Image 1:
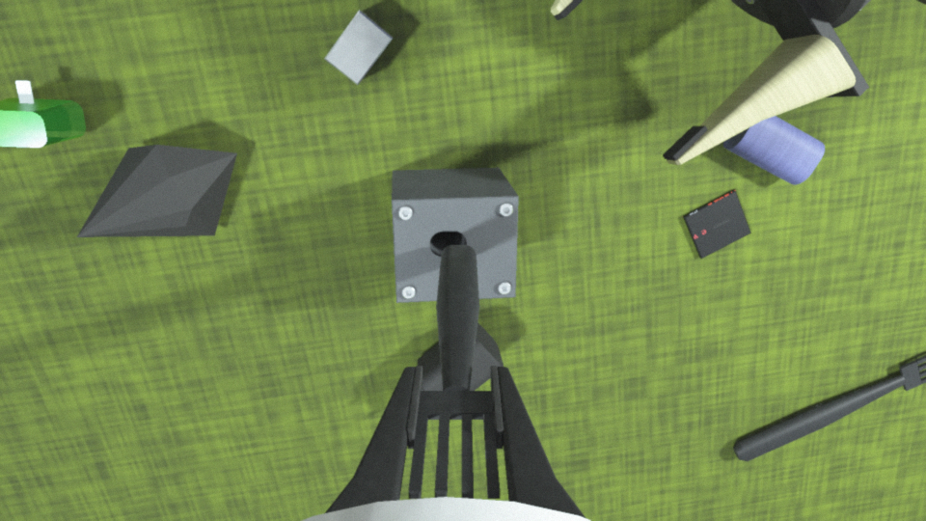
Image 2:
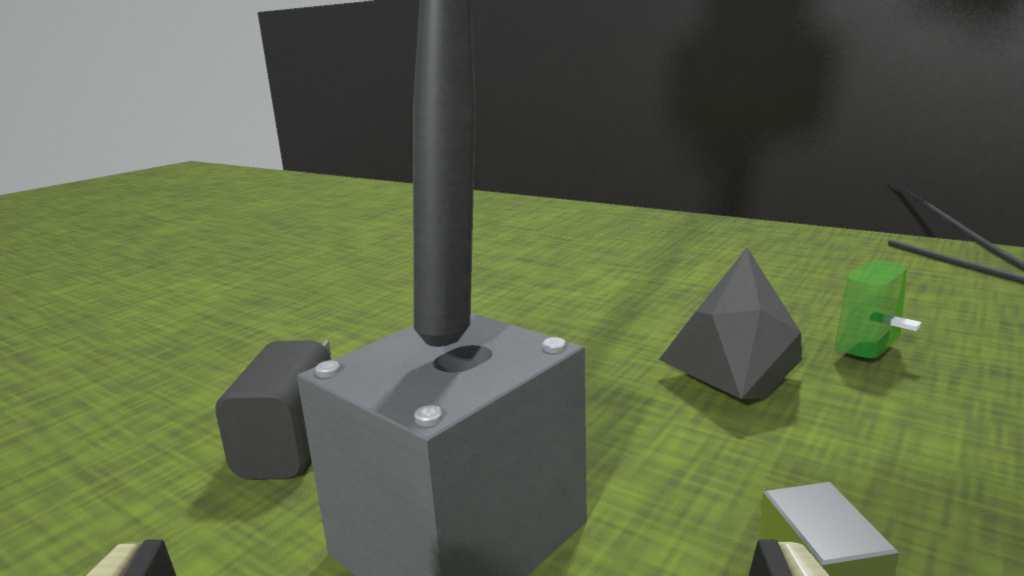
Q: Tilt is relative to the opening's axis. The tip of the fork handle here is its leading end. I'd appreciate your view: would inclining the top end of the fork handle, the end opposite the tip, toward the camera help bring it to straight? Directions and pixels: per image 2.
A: Yes
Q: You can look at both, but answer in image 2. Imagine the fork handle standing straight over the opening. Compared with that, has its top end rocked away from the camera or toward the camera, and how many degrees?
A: Away from the camera, 3 degrees.
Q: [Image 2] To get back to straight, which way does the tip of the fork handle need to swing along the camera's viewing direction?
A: Away from the camera
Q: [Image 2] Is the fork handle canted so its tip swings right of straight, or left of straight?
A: Left
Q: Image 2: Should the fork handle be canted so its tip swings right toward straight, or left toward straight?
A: Right
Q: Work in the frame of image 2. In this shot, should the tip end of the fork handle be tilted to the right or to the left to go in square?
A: It should be tilted to the right.
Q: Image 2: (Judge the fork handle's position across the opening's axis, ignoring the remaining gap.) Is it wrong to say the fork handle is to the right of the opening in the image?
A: Yes
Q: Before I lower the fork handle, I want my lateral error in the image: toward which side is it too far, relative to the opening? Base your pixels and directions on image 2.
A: The left.
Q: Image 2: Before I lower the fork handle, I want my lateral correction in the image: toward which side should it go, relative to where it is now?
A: The right.
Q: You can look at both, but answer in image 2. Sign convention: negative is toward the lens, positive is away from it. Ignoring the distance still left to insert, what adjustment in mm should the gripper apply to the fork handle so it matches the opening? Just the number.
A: 1
